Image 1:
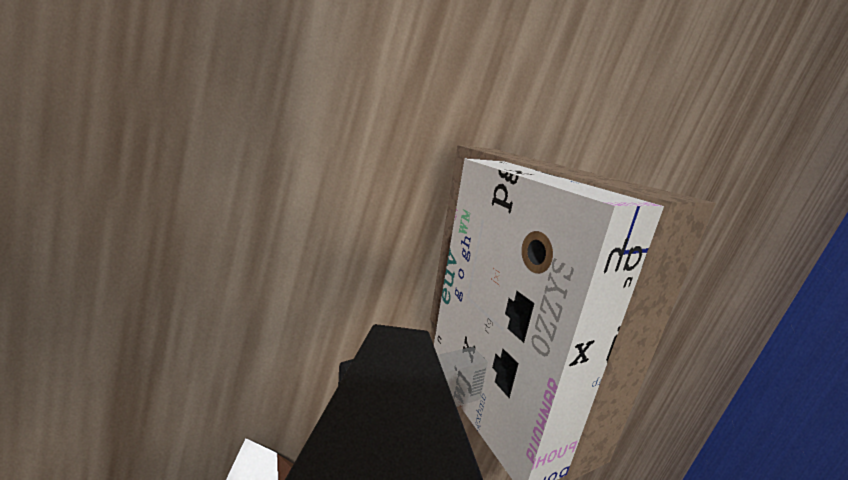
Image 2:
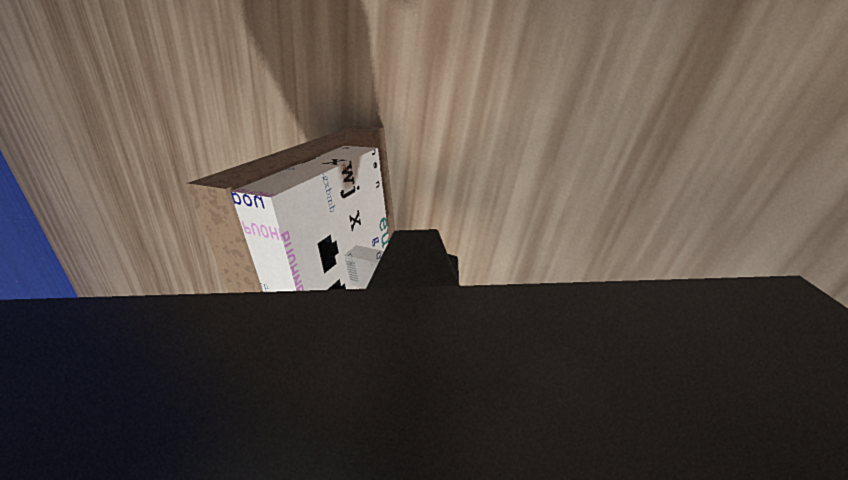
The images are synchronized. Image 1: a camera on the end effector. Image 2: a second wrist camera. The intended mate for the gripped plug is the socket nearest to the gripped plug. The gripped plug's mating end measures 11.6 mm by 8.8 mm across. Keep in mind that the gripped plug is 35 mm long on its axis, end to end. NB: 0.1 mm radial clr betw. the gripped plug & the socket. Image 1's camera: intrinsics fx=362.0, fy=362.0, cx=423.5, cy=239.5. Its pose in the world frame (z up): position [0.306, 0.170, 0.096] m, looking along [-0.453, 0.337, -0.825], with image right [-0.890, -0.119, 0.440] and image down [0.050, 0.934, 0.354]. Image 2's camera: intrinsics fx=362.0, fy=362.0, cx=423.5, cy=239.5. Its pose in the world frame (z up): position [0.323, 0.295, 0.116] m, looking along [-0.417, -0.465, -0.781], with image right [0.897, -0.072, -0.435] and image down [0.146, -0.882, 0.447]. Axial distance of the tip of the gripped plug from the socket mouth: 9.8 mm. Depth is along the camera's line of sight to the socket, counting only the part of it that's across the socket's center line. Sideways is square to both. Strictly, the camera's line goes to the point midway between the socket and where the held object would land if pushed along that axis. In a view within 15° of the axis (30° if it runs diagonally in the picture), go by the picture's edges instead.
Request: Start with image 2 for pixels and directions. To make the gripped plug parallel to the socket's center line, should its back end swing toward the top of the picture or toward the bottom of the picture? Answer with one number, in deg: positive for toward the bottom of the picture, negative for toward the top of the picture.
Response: -0.8

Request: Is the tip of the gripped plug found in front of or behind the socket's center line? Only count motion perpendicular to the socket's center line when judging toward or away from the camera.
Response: behind

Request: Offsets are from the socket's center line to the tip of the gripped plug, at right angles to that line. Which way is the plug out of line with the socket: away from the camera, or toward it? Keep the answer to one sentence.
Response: It is out of line away from the camera.

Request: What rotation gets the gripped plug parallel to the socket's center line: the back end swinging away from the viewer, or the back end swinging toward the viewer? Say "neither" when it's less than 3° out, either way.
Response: neither

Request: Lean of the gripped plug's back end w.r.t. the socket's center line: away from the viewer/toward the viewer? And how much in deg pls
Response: toward, 0.9°

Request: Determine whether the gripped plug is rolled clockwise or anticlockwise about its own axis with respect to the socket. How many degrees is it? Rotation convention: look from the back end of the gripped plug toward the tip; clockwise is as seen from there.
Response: anticlockwise, 2.2°
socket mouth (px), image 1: (506, 373)
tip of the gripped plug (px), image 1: (477, 372)
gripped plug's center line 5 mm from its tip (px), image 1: (461, 376)
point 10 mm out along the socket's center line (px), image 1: (476, 381)
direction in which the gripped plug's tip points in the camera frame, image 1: [0.88, -0.05, 0.48]
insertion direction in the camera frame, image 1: [0.89, -0.04, 0.46]
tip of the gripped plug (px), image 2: (352, 264)
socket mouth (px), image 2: (327, 254)
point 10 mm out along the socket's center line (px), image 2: (351, 259)
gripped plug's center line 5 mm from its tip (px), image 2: (365, 267)
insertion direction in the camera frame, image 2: [-0.90, -0.16, 0.41]
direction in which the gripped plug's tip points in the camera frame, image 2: [-0.89, -0.17, 0.43]
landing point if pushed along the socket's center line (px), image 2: (329, 259)
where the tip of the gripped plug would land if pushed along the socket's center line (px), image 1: (506, 365)

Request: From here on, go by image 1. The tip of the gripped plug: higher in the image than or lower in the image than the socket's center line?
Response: higher
